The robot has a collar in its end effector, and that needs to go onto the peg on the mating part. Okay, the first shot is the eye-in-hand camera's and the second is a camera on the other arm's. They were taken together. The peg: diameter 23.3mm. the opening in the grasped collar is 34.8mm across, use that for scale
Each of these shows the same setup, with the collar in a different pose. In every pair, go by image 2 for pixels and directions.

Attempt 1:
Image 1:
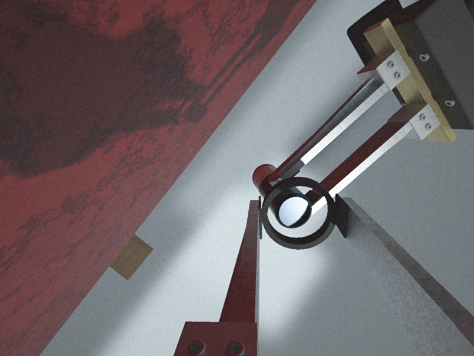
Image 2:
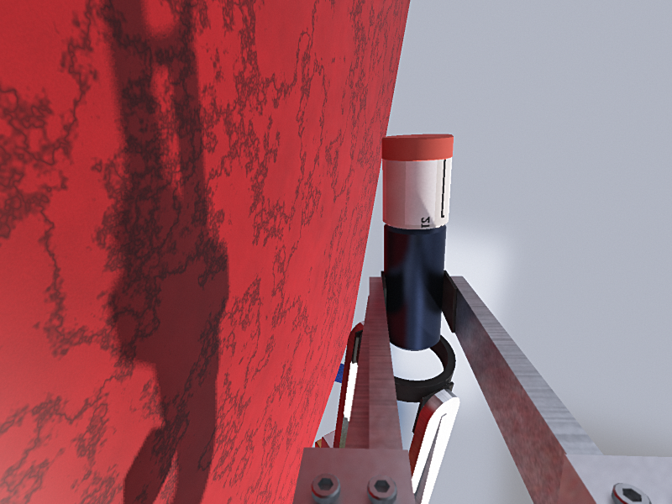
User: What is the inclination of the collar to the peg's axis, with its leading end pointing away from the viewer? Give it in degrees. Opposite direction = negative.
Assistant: -8

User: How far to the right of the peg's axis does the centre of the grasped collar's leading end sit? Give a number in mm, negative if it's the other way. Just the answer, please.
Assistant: -2.0

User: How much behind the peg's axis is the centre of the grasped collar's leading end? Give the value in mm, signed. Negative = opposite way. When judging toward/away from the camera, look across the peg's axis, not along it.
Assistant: -2.0
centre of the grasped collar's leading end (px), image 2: (406,348)
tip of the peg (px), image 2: (411,337)

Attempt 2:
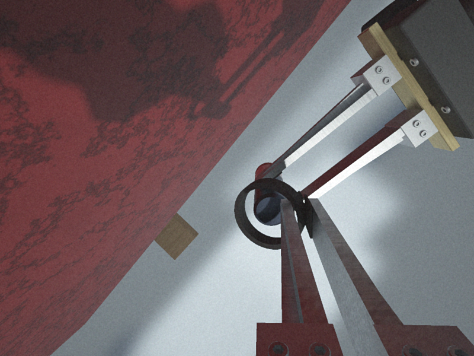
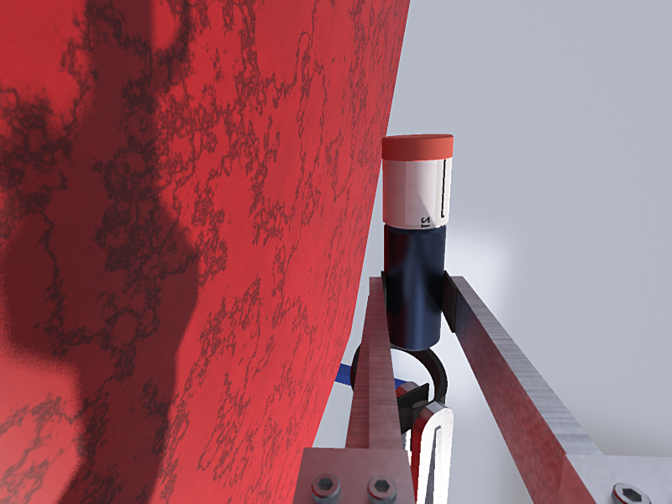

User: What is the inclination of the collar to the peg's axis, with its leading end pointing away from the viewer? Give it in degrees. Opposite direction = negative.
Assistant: -17

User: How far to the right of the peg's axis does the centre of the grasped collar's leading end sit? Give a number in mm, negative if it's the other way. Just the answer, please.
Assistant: -4.4

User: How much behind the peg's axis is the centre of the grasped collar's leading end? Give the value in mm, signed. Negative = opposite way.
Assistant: -4.2
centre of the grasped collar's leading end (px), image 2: (400,369)
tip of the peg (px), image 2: (411,337)

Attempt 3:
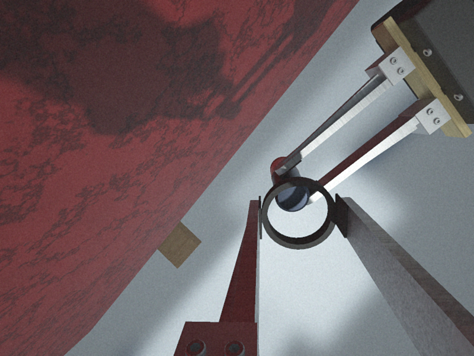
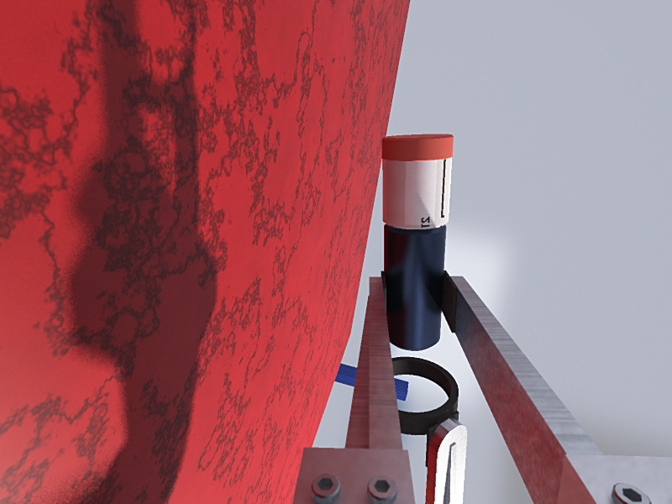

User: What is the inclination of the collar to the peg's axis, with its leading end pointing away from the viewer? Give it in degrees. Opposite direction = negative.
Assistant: 0

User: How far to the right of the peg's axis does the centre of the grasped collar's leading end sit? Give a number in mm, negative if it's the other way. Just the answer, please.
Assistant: 0.0

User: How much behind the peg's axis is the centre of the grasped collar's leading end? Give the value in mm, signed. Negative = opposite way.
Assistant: 0.0
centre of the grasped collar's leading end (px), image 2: (410,383)
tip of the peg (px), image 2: (411,337)

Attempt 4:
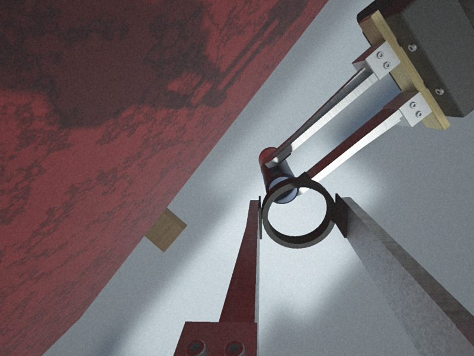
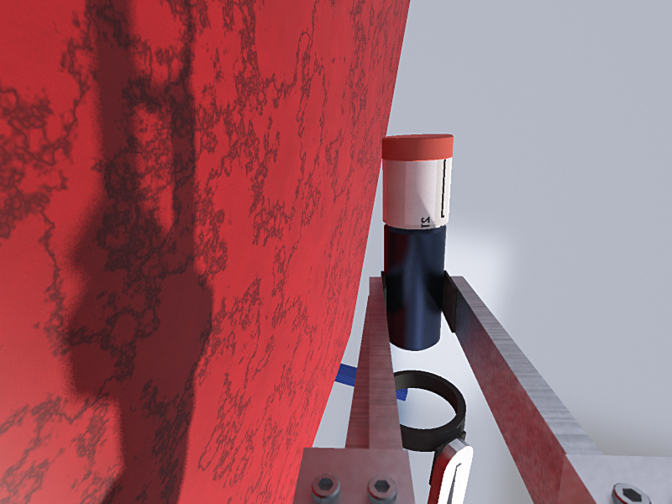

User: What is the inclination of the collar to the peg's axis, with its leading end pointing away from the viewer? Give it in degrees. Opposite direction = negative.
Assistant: 0

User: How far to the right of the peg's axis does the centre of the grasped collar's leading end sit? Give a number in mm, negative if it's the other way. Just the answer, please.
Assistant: 3.3

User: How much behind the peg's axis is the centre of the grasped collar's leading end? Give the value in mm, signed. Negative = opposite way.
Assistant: -1.9
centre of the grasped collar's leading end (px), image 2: (417,398)
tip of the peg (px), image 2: (411,337)

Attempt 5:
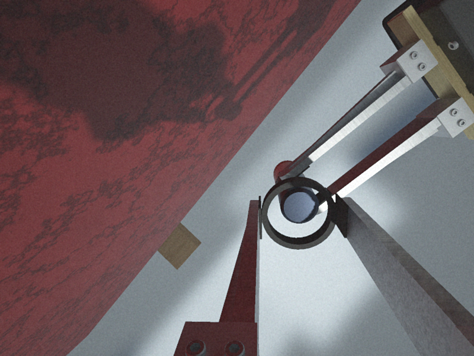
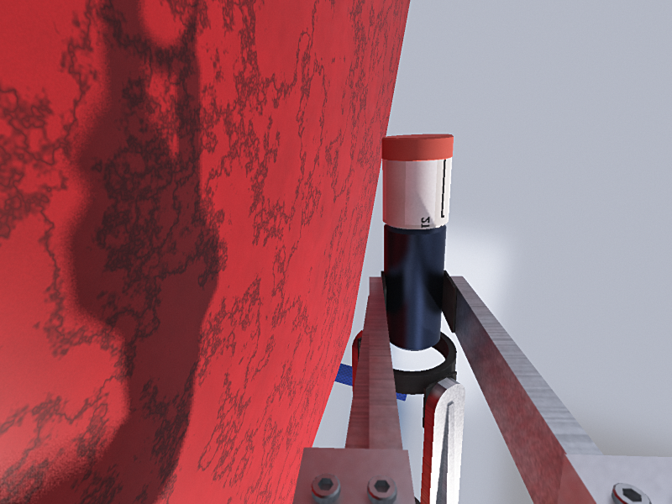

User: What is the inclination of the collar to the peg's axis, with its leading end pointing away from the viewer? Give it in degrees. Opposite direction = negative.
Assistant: 0

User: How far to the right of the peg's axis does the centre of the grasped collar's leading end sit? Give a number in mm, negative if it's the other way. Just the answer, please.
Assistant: -1.8

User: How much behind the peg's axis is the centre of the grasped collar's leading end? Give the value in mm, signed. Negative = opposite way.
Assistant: 1.6
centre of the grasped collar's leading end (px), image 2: (407,345)
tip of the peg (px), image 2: (411,337)
